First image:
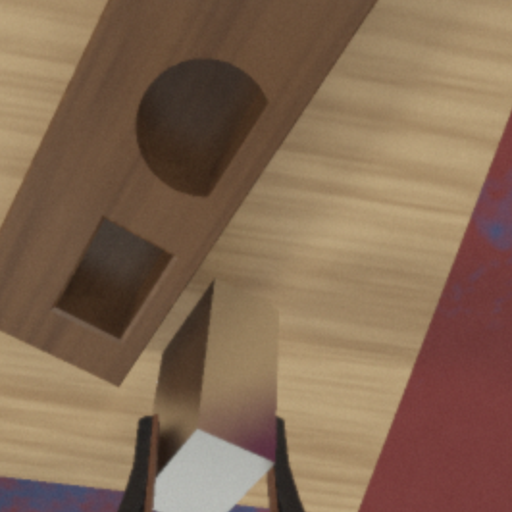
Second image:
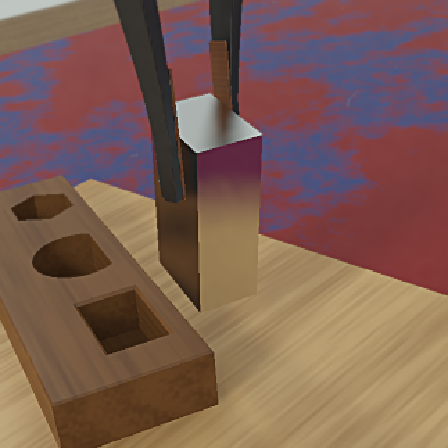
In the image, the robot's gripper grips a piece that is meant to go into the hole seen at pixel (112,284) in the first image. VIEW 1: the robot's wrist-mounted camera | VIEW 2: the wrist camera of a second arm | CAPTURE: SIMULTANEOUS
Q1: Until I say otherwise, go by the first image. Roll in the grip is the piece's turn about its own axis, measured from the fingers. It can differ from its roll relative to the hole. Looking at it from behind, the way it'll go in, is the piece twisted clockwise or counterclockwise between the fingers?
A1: clockwise

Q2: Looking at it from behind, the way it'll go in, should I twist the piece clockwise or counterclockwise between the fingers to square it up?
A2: counterclockwise

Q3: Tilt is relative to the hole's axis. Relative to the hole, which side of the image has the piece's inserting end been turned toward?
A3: Right

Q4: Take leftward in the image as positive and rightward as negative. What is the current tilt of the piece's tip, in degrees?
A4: -2°

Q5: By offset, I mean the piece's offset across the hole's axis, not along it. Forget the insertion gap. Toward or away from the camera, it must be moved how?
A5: Toward the camera

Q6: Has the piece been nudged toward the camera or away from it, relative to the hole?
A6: Away from it

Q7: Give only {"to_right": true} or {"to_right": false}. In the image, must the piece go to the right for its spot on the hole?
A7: {"to_right": false}

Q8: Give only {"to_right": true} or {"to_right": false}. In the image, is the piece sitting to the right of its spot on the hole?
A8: {"to_right": true}

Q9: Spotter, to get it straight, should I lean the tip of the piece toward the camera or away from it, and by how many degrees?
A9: Away from the camera, 7°

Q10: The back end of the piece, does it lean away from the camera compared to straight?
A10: Yes
